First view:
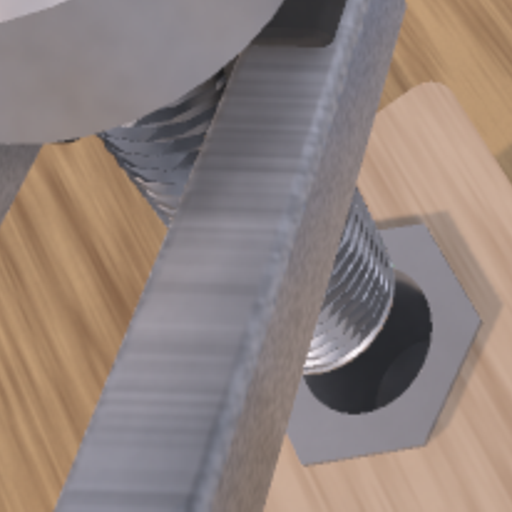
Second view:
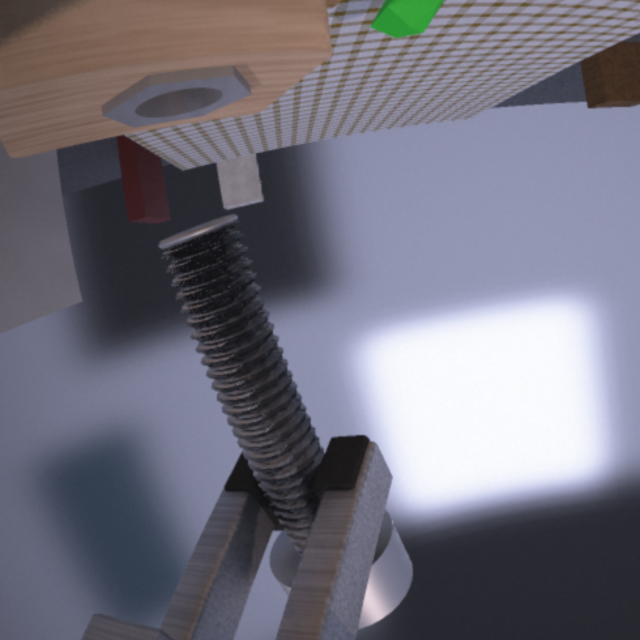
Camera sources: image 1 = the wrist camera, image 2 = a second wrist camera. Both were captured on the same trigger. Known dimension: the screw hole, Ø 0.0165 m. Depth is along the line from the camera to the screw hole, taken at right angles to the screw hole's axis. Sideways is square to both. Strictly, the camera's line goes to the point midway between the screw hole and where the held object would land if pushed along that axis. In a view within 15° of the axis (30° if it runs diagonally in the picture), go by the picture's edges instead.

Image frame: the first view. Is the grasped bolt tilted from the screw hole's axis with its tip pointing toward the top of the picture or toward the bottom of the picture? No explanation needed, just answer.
Down
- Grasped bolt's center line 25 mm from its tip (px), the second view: (241, 355)
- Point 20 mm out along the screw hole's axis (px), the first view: (331, 304)
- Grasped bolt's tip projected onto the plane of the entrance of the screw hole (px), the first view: (366, 337)

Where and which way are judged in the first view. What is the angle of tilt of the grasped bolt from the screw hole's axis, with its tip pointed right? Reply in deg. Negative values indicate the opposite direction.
+2

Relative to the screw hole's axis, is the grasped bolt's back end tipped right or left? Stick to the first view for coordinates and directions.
Left
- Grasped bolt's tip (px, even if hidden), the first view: (326, 298)
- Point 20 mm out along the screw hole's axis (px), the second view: (194, 211)
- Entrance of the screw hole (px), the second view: (178, 103)
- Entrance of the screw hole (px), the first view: (366, 337)
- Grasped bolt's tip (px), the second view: (196, 227)

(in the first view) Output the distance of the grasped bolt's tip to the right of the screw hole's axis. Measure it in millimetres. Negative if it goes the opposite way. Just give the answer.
0.0

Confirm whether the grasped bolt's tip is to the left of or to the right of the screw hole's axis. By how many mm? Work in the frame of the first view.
0.0 mm
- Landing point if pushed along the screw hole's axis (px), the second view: (178, 103)

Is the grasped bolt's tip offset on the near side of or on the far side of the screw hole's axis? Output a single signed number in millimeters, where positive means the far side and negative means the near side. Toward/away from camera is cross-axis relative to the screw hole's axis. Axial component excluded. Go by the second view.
0.0
